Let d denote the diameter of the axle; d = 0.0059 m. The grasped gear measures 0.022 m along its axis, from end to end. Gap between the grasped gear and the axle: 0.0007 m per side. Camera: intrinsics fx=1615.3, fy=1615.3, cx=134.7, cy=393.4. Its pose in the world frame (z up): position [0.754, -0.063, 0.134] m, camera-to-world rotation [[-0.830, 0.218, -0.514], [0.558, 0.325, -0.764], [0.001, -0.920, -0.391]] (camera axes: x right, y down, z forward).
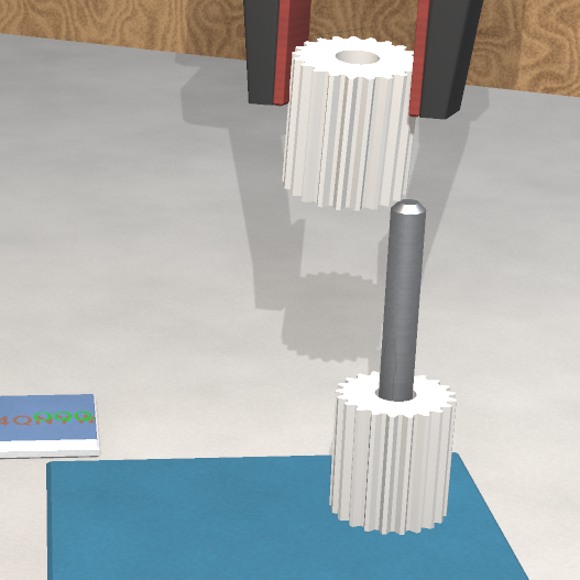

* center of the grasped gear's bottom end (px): [344, 185]
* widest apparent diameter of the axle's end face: 21 px
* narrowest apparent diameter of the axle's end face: 6 px
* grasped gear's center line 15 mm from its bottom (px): [352, 100]
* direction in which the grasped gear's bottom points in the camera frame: [-0.03, 0.86, 0.51]
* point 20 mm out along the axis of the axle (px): [417, 83]
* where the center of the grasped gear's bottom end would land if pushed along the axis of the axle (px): [343, 195]
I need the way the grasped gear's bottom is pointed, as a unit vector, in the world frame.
[-0.05, -0.13, -0.99]
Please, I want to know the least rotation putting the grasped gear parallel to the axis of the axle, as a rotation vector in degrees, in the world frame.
[7, -3, 0]
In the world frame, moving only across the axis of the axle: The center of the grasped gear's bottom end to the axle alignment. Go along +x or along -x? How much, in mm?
6 mm -x
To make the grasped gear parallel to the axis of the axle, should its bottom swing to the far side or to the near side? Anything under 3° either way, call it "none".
near side
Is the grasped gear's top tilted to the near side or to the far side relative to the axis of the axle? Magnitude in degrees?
7° to the near side
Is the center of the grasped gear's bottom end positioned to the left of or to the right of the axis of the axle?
left
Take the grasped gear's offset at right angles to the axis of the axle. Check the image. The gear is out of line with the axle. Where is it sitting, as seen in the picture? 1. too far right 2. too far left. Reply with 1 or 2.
2
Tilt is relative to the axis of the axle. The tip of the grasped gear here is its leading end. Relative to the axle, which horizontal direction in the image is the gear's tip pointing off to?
Left
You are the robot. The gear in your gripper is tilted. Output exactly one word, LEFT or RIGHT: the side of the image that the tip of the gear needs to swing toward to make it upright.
RIGHT
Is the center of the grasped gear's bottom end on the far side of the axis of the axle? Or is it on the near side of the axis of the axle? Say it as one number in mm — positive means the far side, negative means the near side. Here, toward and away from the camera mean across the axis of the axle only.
+2
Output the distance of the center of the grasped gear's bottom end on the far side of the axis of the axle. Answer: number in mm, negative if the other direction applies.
+2
